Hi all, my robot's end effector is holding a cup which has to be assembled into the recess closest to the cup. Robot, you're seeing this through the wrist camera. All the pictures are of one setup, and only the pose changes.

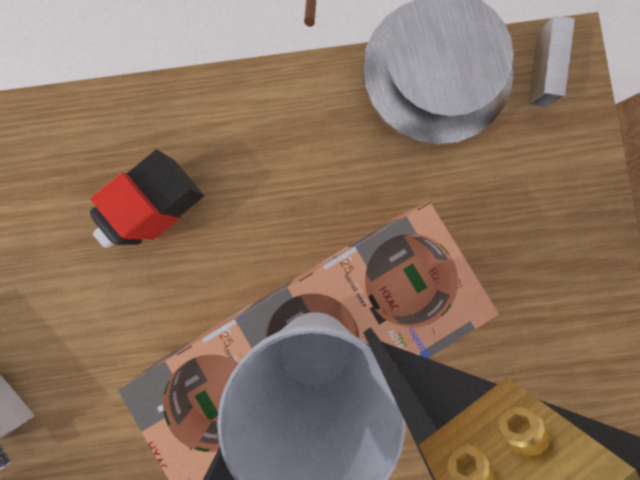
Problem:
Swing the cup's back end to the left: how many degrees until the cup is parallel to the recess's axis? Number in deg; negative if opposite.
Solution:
0
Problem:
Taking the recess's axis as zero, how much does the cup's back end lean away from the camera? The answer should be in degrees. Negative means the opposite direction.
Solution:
0
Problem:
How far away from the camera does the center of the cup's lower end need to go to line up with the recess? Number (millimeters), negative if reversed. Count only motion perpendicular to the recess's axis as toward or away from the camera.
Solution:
-3.0
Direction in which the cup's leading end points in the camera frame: [-0.01, 0.03, 1.00]

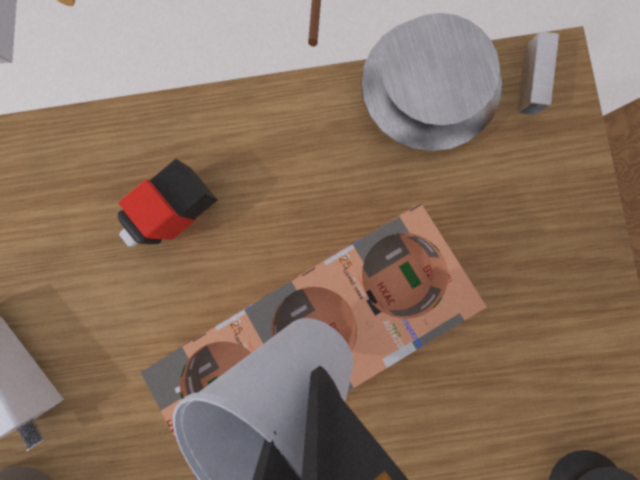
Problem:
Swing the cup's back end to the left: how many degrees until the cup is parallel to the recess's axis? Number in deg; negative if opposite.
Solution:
-20
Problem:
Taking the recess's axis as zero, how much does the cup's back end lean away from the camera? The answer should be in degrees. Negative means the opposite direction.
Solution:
25
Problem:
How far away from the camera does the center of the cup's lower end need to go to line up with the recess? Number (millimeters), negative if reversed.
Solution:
-3.5
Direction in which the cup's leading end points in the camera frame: [0.42, -0.30, 0.86]

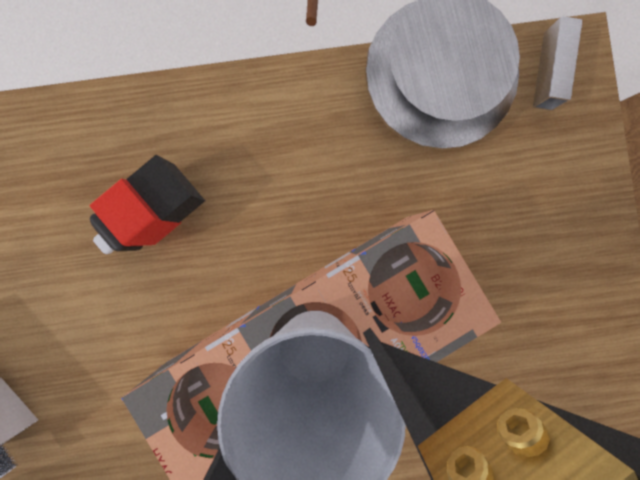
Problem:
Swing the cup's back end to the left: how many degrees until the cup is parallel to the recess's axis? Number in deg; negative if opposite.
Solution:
0
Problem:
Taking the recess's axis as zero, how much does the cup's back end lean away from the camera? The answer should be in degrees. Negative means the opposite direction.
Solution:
0
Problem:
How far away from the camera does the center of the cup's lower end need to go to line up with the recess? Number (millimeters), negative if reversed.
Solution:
2.7
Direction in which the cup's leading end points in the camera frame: [-0.02, 0.01, 1.00]

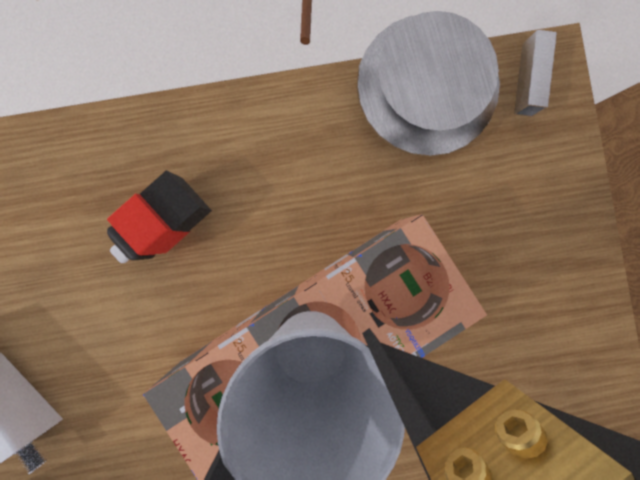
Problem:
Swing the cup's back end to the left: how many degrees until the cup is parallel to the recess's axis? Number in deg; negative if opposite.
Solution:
2
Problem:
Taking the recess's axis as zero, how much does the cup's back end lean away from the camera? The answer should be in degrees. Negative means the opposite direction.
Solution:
0
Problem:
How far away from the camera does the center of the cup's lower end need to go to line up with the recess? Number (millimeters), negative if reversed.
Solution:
5.2
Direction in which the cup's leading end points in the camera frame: [-0.06, 0.01, 1.00]

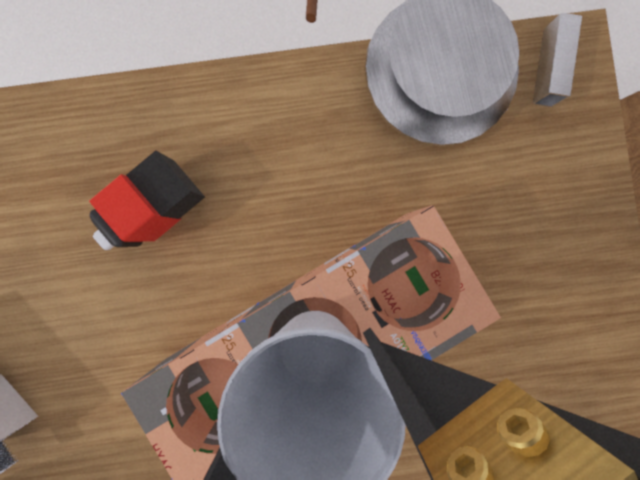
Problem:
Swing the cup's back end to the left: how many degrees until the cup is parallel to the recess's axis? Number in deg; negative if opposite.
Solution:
0
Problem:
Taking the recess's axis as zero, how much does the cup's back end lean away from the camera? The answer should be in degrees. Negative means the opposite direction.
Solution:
0
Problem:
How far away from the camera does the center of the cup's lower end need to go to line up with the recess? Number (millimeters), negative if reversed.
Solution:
0.0
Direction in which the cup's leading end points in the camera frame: [-0.01, 0.01, 1.00]

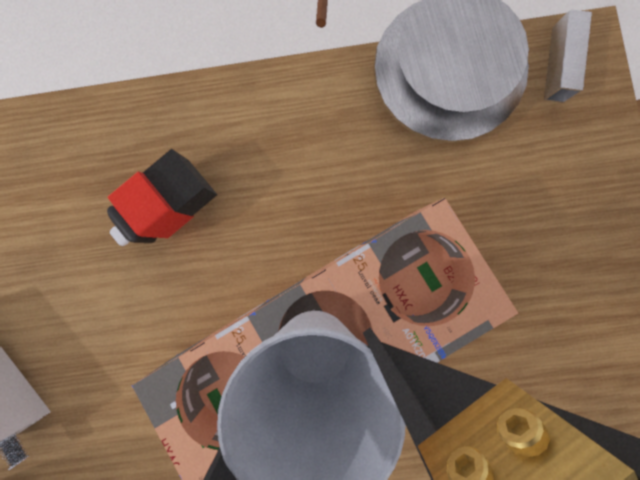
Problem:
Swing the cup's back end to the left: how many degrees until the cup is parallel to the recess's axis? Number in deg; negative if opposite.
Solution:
2
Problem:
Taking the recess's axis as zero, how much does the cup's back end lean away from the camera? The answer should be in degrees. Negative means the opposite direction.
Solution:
2
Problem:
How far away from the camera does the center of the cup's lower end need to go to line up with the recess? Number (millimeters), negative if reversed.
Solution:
-4.5
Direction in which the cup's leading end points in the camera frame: [-0.01, 0.01, 1.00]

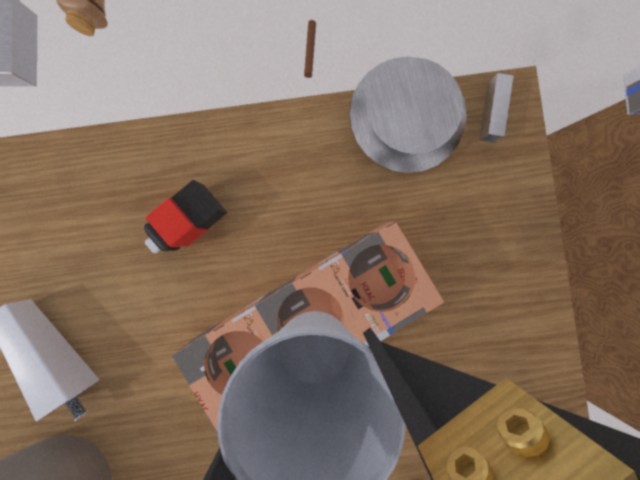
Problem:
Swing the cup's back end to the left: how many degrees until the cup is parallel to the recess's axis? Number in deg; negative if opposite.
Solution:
0
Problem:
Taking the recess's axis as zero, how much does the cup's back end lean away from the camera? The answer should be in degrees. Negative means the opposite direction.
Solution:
0
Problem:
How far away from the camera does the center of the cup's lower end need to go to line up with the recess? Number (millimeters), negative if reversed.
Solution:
4.7
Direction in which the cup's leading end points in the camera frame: [-0.02, 0.01, 1.00]

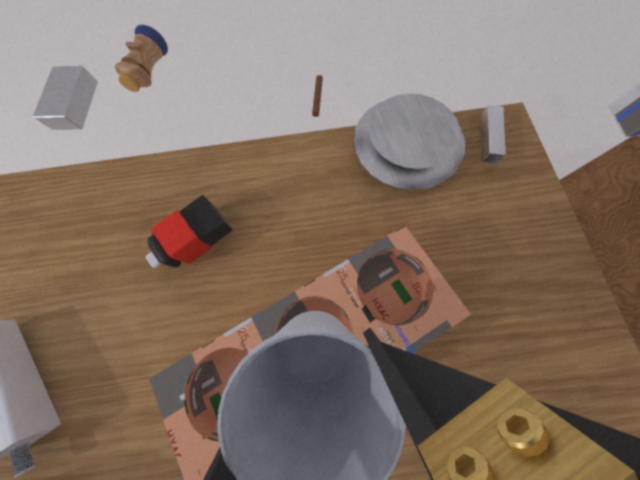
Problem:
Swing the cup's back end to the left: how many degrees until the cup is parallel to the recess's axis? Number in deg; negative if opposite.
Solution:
3
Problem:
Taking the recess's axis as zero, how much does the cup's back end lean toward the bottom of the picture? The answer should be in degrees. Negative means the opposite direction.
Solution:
16
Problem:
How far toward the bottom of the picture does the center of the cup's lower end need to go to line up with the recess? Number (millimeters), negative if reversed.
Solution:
-3.3
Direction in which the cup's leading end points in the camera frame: [-0.01, 0.01, 1.00]
